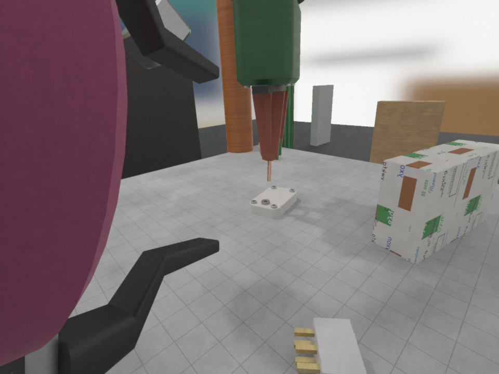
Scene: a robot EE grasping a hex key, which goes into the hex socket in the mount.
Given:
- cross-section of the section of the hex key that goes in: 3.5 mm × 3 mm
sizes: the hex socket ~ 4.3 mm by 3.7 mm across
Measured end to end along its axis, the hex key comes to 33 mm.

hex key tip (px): x=268, y=181
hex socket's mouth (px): x=265, y=200
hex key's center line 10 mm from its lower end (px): x=269, y=171
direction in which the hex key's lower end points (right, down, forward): [-0.02, 1.00, 0.09]
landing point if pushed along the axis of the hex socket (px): x=269, y=200

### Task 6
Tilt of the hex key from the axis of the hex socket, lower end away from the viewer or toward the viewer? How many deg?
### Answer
Can't tell exactly from this view: somewhere between 23.0° toward and 6.0° away. A closer look or another angle would help.

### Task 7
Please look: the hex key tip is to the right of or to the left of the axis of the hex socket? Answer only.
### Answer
right

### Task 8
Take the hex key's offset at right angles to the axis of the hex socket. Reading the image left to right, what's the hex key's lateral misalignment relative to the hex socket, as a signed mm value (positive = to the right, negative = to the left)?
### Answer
+3.8 mm
